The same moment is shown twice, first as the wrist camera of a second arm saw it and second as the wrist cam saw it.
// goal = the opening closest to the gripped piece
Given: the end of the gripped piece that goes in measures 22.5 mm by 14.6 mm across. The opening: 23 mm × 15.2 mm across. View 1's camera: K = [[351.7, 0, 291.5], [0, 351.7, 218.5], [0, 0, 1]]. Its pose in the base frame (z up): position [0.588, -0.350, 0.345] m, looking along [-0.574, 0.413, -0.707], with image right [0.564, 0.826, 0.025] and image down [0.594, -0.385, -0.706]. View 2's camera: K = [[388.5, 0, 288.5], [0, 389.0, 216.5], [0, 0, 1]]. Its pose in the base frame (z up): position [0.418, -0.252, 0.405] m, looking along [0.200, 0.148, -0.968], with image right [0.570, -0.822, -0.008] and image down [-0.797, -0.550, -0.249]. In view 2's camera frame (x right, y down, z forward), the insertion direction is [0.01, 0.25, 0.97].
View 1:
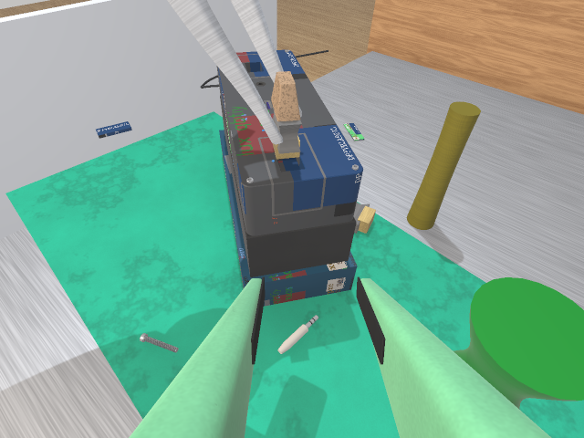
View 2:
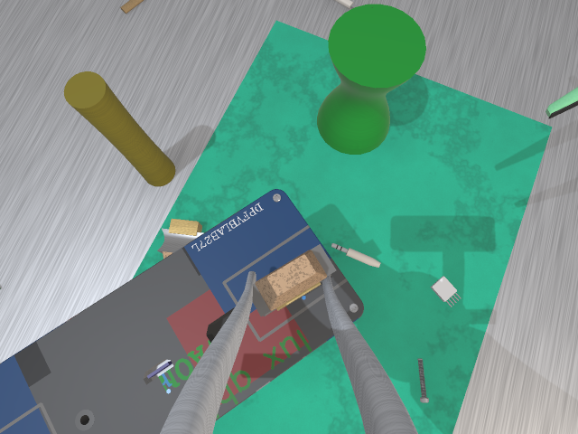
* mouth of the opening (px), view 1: (289, 159)
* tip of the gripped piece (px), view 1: (284, 148)
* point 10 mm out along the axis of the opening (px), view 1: (289, 146)
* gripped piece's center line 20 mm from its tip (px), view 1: (285, 120)
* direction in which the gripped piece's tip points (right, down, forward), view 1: [-0.02, 0.70, 0.71]
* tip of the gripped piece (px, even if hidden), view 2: (290, 284)
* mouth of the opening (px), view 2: (291, 279)
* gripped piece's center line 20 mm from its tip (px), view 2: (291, 281)
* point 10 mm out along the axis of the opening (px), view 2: (291, 277)
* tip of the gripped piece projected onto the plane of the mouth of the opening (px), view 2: (290, 286)
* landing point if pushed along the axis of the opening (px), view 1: (284, 157)
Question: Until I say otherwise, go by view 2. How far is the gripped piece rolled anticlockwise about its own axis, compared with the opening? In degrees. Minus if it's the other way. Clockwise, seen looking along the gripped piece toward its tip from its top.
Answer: -3.0
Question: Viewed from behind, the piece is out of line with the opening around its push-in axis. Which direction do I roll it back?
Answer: Counterclockwise
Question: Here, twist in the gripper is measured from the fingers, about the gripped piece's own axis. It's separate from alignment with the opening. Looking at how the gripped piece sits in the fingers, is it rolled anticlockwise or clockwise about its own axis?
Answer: anticlockwise
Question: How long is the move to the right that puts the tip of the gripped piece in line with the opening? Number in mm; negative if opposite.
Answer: 0
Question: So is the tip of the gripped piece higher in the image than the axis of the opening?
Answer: no
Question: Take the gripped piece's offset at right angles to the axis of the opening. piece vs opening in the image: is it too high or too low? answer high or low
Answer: low
